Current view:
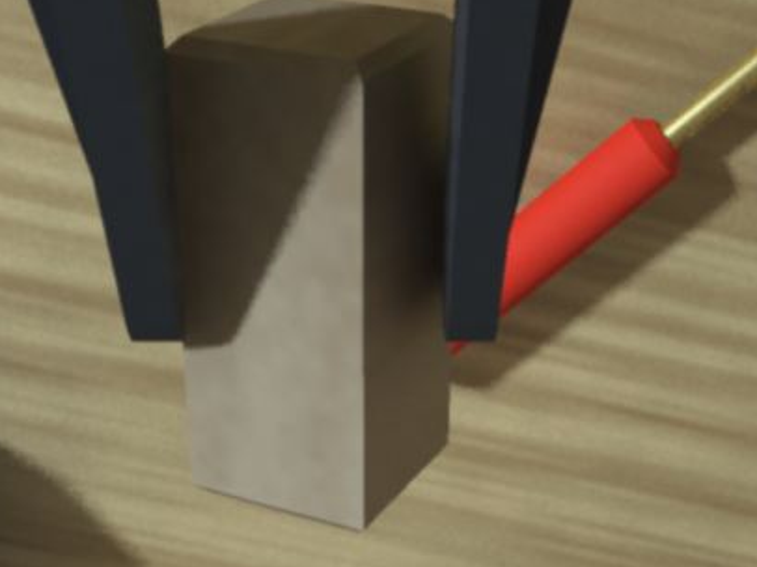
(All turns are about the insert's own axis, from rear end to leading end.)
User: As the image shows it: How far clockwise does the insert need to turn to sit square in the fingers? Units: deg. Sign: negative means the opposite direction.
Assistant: -27
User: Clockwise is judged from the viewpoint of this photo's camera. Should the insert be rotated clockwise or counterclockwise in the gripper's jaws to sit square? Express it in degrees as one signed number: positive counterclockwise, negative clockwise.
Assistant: +27
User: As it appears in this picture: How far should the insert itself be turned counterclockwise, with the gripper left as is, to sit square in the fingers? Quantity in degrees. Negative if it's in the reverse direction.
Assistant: +27
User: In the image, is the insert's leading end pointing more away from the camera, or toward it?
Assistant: away
